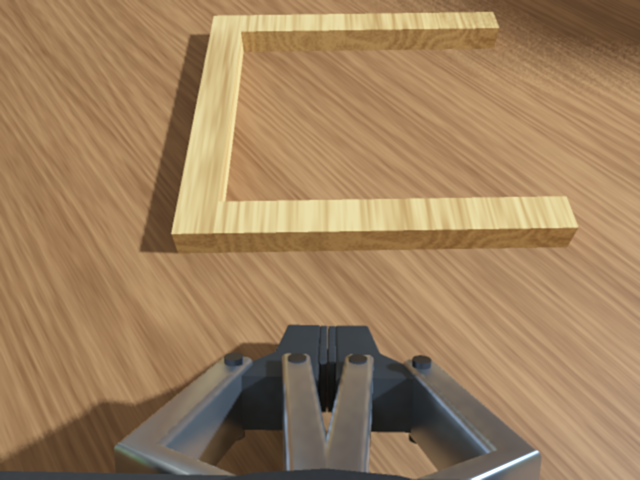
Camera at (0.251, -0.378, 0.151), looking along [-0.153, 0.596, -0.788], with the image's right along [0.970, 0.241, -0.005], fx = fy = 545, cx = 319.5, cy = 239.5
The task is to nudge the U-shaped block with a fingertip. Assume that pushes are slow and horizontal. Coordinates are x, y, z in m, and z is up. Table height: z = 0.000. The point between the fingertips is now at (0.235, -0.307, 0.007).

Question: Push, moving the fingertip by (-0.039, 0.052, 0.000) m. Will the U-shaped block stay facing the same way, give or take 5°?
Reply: No

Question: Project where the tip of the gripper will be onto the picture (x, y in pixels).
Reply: (256, 197)

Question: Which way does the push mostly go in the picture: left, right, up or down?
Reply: up
